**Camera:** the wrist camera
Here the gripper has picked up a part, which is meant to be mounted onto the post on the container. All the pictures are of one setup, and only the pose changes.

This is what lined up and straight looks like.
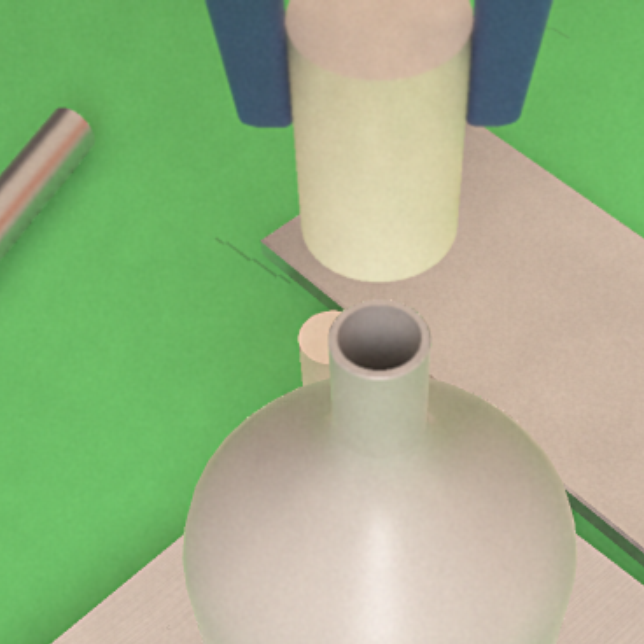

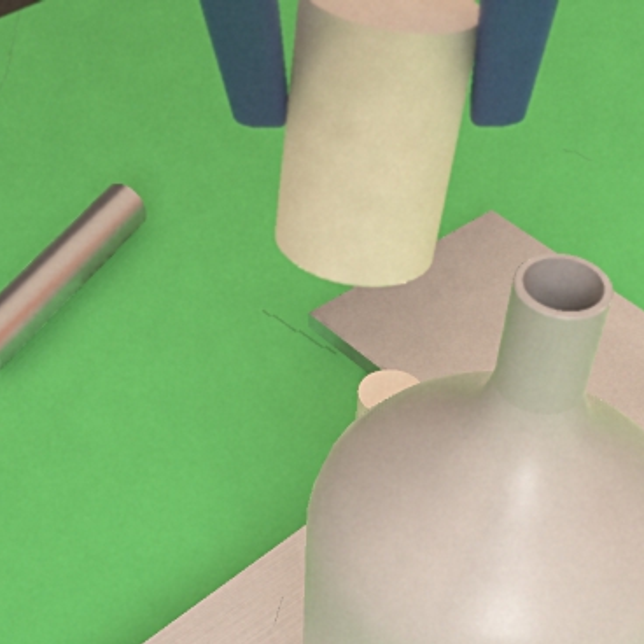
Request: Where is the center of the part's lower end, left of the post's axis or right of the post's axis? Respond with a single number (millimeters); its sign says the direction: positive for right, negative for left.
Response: -21.2
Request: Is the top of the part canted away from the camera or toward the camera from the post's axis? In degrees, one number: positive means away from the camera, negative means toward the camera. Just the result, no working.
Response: 9.8
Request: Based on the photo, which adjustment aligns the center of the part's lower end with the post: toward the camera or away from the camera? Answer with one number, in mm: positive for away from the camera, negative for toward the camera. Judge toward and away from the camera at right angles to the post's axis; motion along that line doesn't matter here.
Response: 16.6
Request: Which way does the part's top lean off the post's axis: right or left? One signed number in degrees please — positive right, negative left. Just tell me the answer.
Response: 3.4
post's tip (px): [563, 284]
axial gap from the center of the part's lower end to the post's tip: 13.2 mm

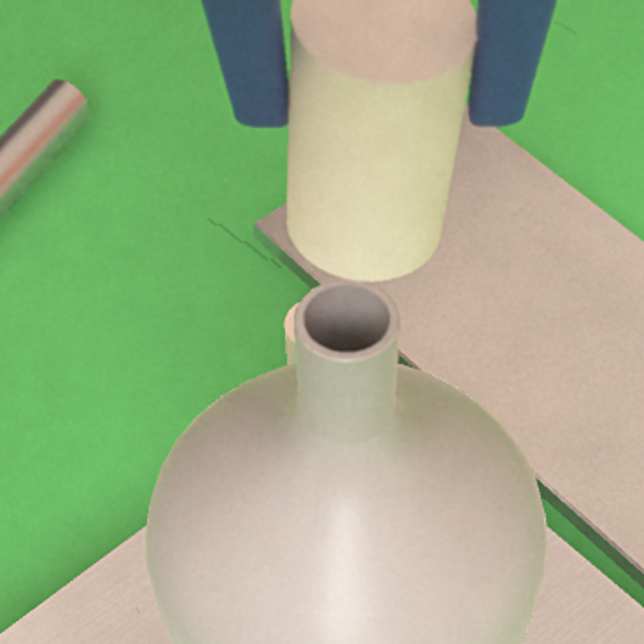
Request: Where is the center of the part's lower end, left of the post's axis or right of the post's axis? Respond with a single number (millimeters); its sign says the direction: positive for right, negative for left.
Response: 1.6
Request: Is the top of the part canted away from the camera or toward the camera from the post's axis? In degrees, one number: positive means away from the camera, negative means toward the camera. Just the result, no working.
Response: -0.6
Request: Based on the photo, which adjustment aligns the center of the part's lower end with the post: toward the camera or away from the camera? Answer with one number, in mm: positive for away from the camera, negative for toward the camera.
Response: -0.6
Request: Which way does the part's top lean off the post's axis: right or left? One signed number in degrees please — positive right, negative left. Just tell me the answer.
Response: 3.7
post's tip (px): [346, 318]
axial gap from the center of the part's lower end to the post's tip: 12.3 mm
